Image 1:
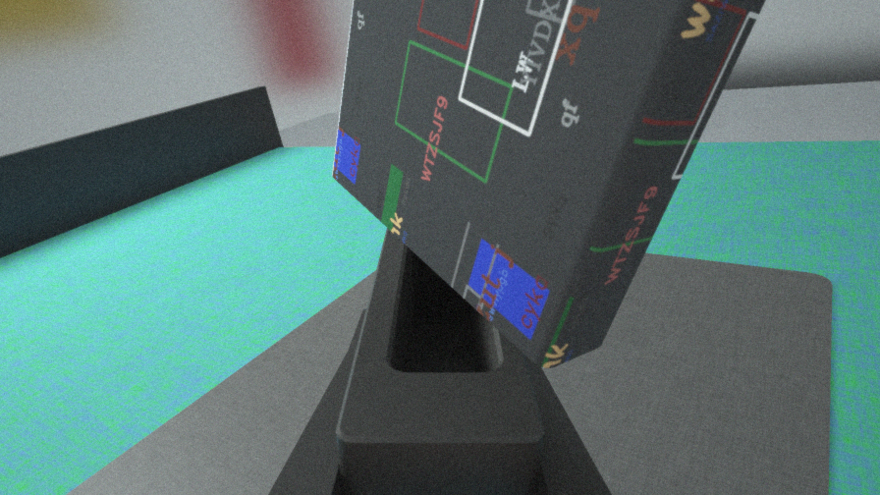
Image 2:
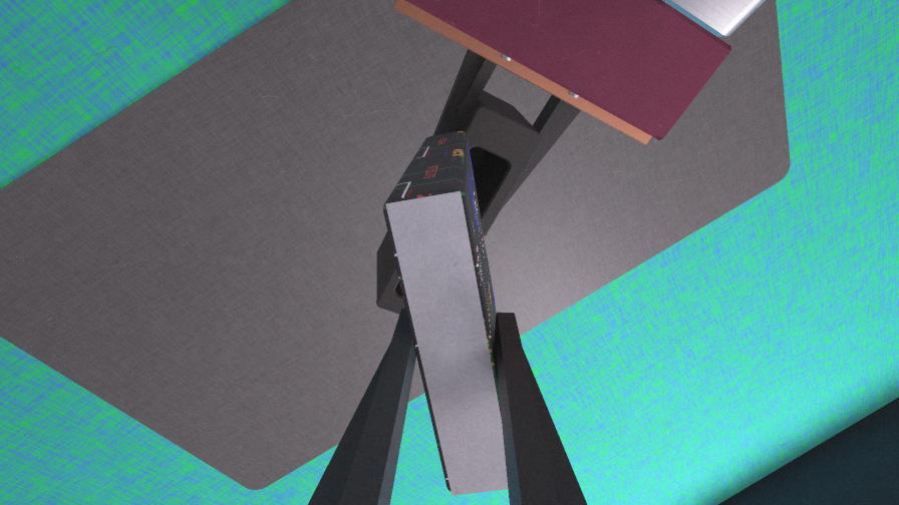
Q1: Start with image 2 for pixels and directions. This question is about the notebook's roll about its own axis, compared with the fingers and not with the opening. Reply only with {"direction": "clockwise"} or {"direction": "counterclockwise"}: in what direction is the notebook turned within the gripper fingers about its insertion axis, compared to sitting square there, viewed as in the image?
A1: {"direction": "counterclockwise"}
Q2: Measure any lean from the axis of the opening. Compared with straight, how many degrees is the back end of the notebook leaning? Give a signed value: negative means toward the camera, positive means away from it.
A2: -12°
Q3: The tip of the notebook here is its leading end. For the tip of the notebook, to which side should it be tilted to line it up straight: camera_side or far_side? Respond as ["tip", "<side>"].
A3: ["tip", "camera_side"]
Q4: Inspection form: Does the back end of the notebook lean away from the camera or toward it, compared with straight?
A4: The back end leans 12° toward the camera.
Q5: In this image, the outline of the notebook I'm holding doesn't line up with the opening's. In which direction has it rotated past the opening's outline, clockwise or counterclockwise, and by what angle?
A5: Counterclockwise, 37°.
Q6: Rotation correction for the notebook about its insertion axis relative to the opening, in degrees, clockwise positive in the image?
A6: +37
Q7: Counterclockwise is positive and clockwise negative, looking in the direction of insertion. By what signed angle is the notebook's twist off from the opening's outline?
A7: +37°
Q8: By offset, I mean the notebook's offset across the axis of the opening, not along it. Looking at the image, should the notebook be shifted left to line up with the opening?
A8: Yes
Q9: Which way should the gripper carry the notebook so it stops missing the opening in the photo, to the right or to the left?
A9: It should carry it to the left.
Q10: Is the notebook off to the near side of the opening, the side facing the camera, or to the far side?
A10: near
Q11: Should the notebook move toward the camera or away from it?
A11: away
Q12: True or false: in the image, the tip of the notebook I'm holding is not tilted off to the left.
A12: True
